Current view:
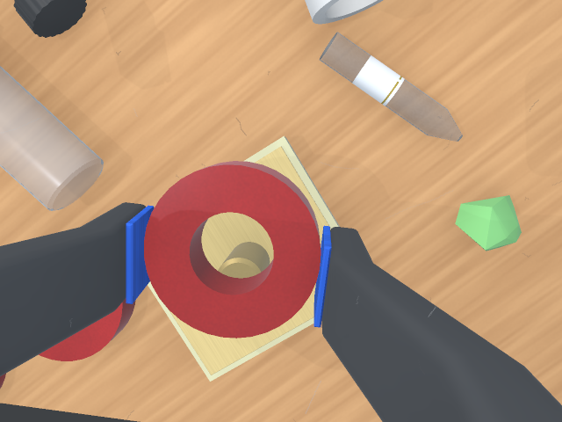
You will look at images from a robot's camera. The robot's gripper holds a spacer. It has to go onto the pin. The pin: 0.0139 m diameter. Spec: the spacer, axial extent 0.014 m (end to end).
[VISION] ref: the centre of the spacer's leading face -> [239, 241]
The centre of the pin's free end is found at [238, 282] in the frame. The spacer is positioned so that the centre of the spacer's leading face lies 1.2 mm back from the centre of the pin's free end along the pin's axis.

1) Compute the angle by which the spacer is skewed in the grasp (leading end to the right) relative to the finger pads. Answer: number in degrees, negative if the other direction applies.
0
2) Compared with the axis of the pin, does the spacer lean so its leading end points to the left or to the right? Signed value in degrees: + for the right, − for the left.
0
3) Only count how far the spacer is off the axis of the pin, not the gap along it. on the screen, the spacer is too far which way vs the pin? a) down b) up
b
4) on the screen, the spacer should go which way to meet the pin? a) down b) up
a
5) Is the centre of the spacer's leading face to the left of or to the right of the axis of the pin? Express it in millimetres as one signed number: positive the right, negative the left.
0.5
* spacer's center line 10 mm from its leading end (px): [233, 250]
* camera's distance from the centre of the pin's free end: 13.9 cm
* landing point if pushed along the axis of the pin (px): [239, 240]
